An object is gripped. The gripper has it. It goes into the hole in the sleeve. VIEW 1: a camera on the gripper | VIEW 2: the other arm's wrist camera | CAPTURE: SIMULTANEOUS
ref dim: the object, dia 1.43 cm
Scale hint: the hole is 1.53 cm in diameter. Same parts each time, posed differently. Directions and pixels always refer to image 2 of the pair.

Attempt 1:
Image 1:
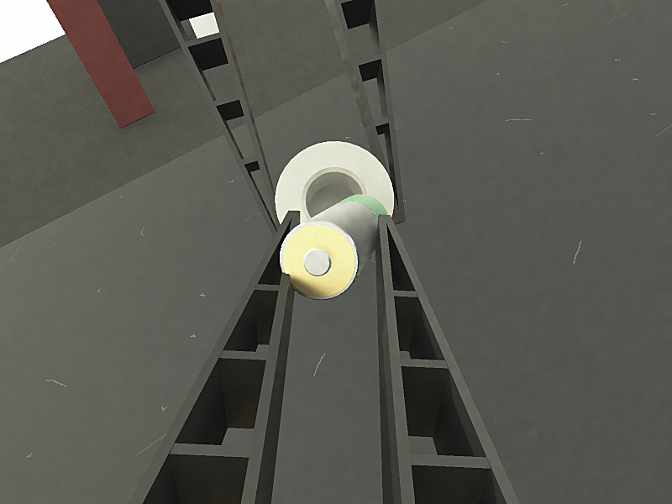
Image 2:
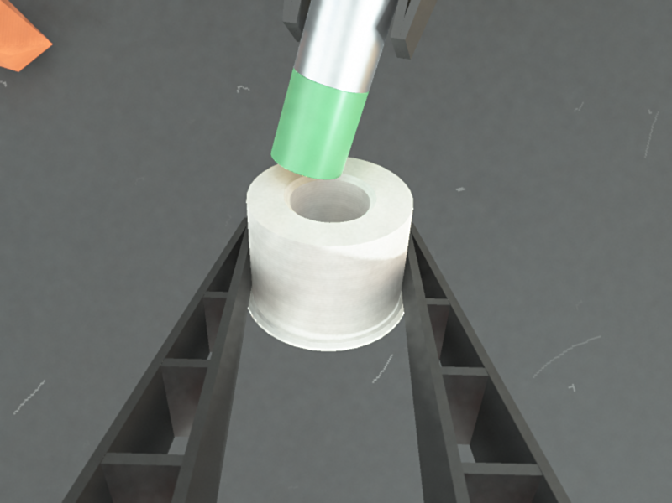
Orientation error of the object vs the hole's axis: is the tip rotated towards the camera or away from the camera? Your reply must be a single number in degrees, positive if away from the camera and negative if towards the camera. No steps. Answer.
-10
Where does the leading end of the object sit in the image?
(306, 164)
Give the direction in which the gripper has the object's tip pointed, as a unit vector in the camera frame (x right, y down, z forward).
[-0.29, 0.85, 0.44]

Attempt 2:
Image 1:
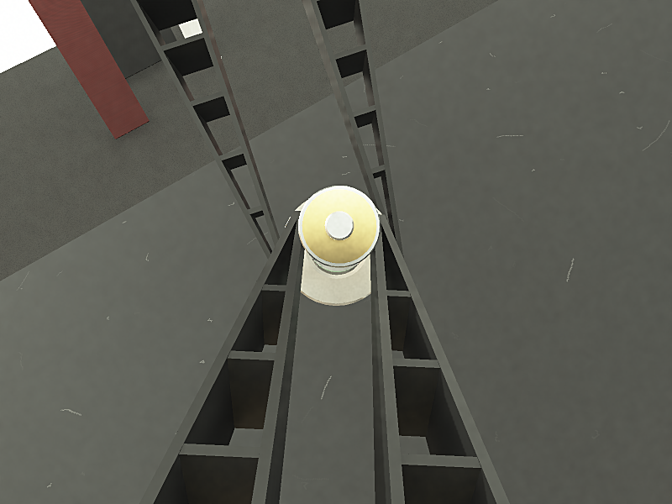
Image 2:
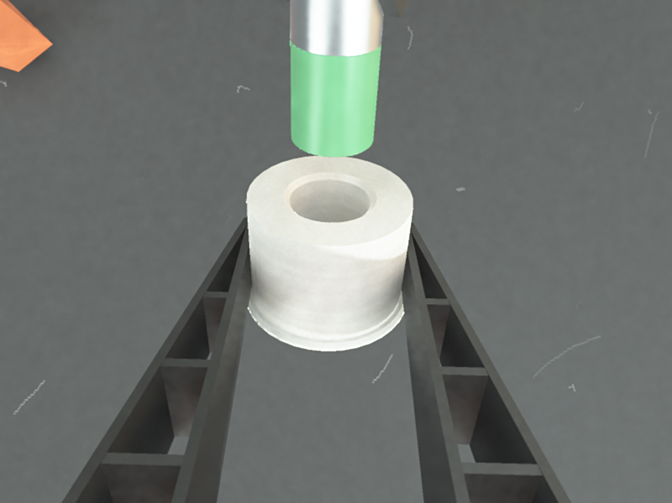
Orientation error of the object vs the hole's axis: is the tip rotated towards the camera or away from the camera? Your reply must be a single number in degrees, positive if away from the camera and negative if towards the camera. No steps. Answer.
0
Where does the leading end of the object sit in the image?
(332, 138)
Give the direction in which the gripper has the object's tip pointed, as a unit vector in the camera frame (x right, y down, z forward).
[-0.04, 0.79, 0.61]
